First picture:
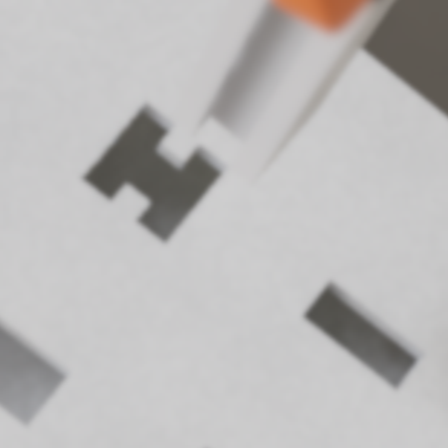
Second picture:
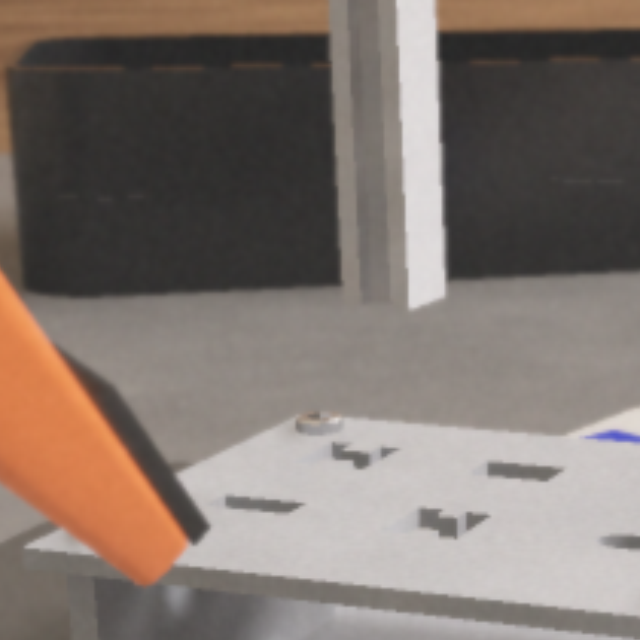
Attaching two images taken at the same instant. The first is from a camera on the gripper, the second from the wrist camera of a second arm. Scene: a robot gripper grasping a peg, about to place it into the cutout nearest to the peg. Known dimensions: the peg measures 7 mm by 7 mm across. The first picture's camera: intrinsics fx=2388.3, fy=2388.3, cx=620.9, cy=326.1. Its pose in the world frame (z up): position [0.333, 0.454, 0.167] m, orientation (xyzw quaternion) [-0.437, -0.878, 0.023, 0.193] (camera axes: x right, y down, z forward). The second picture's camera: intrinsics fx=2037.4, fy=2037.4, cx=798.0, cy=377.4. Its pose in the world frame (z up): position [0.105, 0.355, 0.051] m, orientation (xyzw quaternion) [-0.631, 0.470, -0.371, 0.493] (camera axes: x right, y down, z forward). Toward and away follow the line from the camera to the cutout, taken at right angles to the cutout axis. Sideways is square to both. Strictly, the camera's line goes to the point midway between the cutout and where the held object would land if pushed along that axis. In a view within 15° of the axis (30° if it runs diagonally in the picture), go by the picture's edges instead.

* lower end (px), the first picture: (243,114)
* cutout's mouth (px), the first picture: (155,172)
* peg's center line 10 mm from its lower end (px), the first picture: (270,69)
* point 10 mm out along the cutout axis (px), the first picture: (174,135)
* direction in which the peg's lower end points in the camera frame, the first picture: [-0.32, 0.21, 0.92]
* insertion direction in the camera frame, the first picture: [-0.32, 0.21, 0.92]
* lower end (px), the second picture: (394,300)
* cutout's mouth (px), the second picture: (437,522)
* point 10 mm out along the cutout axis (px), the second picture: (433,424)
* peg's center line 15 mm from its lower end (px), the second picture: (388,144)
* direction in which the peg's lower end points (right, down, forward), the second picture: [-0.01, 0.97, 0.24]
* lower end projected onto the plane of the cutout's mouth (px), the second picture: (404,520)
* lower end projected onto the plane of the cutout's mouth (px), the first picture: (193,198)
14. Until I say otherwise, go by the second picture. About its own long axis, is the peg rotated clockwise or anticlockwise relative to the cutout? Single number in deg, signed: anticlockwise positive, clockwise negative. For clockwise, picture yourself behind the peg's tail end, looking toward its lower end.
-2
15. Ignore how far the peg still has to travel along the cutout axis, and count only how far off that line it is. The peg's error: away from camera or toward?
Away from the camera.
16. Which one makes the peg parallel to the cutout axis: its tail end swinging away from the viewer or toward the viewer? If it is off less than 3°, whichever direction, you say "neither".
neither
